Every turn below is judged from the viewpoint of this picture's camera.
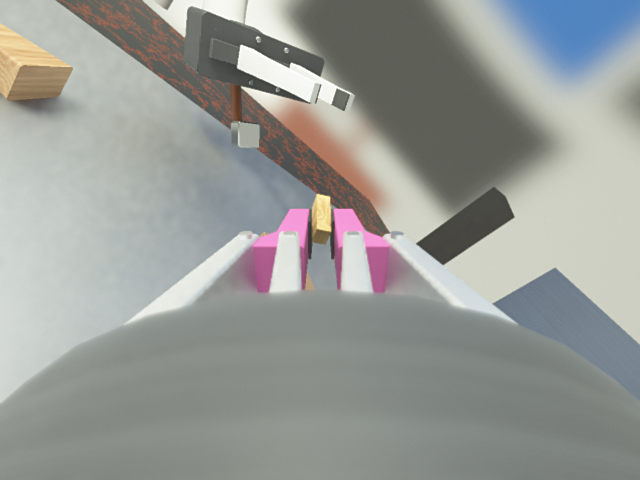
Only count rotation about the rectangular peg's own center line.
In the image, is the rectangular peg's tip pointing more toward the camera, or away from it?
away
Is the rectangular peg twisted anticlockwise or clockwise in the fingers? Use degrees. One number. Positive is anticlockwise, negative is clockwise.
-16
